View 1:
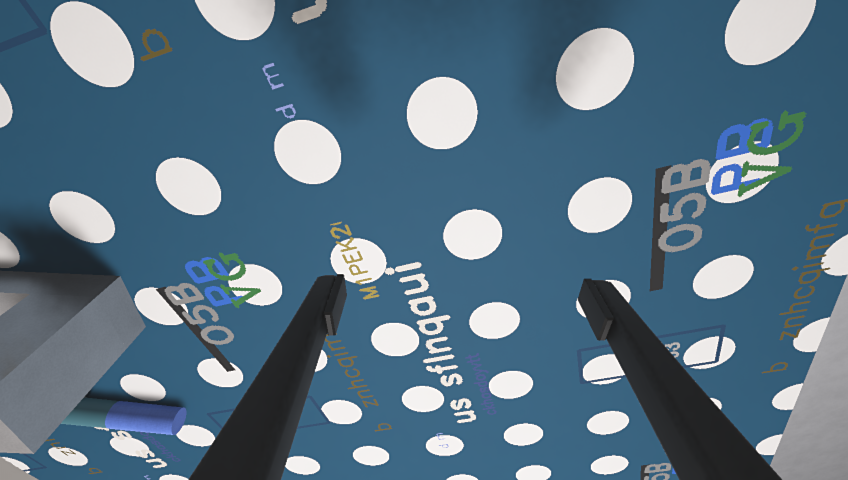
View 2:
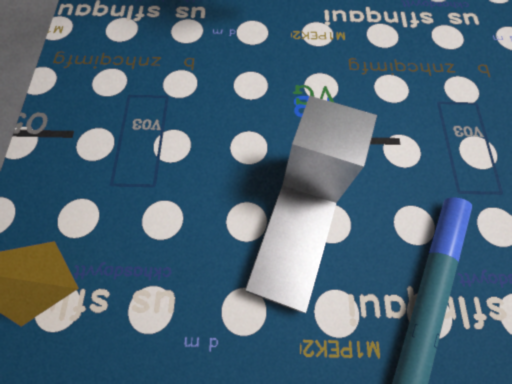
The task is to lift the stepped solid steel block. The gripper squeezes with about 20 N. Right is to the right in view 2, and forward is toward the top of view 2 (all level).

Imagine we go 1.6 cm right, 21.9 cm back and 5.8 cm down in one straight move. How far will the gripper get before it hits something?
About 13.6 cm
